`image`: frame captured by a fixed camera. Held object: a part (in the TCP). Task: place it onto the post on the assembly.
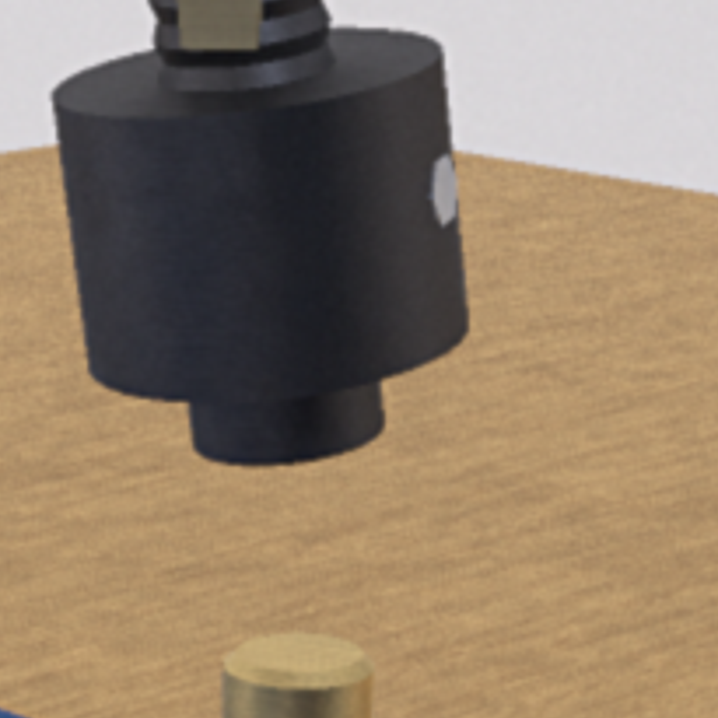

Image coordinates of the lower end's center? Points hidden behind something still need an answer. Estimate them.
(288, 435)

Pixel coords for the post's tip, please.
(299, 652)

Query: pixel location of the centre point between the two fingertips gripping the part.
(233, 33)

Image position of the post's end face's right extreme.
(362, 653)

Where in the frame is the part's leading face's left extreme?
(192, 445)

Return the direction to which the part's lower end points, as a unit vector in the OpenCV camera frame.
[0.12, 0.94, 0.32]

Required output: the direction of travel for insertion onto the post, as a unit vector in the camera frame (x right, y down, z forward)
[-0.01, 0.96, 0.28]

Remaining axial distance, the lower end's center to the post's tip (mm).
32.0 mm

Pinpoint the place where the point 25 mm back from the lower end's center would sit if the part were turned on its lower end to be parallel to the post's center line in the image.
(291, 274)

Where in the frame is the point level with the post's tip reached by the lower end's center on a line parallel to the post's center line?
(285, 635)

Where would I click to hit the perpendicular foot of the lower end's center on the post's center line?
(303, 449)

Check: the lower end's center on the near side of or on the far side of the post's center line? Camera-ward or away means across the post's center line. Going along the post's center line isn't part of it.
Far side

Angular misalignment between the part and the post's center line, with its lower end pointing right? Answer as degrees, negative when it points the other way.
7

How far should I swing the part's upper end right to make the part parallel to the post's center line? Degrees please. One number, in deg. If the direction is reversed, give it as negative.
7

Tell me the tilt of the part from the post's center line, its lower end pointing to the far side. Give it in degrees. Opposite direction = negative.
3

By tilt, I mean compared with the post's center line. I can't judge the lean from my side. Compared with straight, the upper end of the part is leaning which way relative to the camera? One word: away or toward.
toward
